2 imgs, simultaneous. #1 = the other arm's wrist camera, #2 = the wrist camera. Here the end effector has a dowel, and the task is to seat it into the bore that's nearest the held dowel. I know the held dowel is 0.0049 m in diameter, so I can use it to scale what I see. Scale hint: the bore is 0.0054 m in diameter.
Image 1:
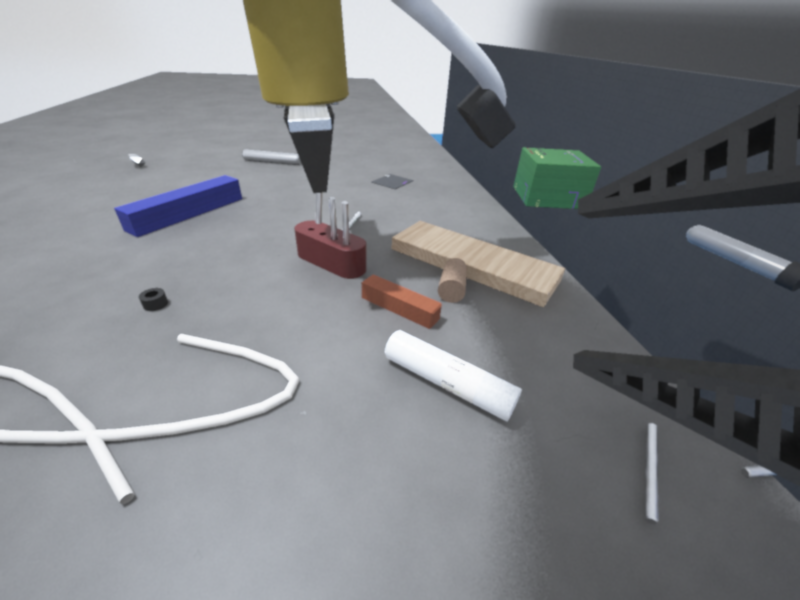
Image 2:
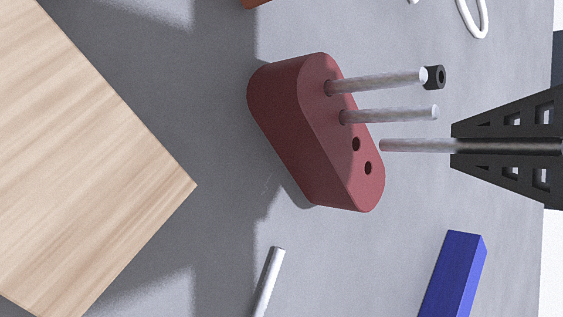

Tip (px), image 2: [381, 144]
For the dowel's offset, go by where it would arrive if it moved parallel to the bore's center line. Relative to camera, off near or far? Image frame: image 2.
Far
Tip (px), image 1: [318, 223]
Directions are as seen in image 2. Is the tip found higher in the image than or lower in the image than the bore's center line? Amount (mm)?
0.3 mm lower
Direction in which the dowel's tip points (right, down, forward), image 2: [-0.62, -0.04, 0.78]
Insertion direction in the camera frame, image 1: [-0.05, 0.80, 0.59]
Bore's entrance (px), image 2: [356, 143]
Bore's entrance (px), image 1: [322, 233]
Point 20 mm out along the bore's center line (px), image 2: [405, 144]
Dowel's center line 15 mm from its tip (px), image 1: [319, 205]
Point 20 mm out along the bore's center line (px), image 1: [320, 210]
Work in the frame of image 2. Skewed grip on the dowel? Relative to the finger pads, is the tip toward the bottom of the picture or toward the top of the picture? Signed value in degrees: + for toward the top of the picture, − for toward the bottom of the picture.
0
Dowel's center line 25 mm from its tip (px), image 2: [447, 145]
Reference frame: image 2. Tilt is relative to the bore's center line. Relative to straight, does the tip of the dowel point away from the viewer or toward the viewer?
away
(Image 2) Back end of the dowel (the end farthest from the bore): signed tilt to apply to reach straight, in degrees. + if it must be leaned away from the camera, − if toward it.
6°
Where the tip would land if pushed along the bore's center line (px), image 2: [360, 144]
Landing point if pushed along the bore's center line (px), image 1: [319, 233]
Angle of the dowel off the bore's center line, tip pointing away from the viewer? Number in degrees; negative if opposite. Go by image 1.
0
